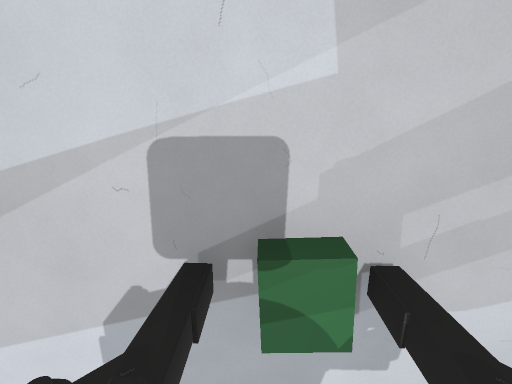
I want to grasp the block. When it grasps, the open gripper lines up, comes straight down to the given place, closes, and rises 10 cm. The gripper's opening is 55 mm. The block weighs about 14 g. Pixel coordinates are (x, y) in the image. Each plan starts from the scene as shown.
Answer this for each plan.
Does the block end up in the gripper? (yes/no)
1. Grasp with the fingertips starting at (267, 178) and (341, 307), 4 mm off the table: no
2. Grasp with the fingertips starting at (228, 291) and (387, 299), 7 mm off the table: yes
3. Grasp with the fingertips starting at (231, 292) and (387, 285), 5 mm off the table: yes
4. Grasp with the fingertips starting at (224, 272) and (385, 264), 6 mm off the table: yes
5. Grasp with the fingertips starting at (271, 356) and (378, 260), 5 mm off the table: no
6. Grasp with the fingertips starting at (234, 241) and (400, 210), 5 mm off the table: no
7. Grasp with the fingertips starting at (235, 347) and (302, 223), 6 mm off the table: no
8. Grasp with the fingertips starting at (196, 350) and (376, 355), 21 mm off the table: no
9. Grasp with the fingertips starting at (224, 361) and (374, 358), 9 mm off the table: no
